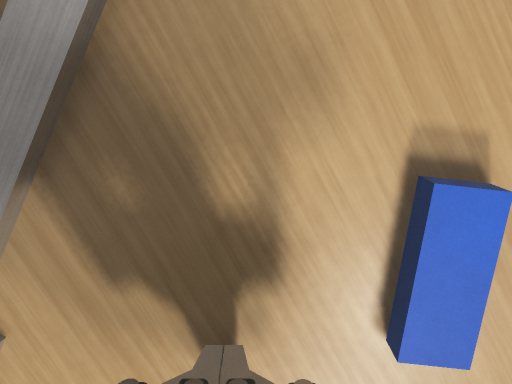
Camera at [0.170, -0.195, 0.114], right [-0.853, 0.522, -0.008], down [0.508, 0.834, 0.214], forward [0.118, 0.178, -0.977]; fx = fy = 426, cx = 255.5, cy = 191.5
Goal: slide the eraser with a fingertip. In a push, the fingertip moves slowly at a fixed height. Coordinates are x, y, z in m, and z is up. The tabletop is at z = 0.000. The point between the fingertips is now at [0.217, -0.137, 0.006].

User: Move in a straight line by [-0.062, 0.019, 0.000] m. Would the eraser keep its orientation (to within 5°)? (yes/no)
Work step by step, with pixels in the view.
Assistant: The push goes from [224, 365] to [451, 314].
In the view, it goes mostly right.
The center of mass is at [444, 273].
The push's line passes below the center of mass.
Pushing right, below the center of mass, turns it counterclockwise.
Answer: no

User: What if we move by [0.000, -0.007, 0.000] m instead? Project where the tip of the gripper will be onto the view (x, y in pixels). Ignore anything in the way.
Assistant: [210, 346]
